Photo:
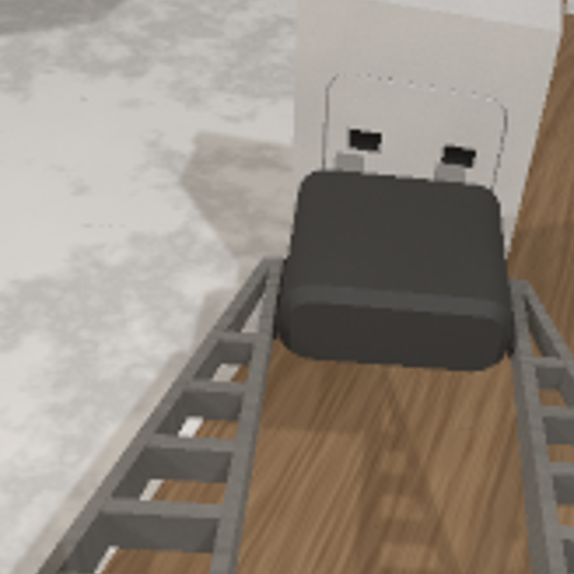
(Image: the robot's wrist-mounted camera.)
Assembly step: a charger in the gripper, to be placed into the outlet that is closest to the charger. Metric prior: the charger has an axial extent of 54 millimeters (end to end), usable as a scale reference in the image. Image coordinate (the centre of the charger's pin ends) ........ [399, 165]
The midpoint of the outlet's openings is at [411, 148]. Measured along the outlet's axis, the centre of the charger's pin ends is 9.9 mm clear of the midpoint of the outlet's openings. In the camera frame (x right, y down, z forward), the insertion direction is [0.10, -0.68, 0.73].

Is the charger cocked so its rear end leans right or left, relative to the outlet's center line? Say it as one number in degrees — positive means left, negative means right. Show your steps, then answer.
Tip at [399, 165]
50 mm back along its center line: [396, 322]
If it were straight, that would be at [363, 317]
The difference has a component of 33.1 px right
At about 5.59 px/mm, that's 33.1 / 5.59 = 5.9 mm
Its rear end leans asin(5.9 / 50) = 7° that way, so its tip points left
=> -7
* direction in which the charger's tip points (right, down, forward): [-0.02, -0.70, 0.72]
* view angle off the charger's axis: 34°
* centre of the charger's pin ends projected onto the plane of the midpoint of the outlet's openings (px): [405, 141]
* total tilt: 7°
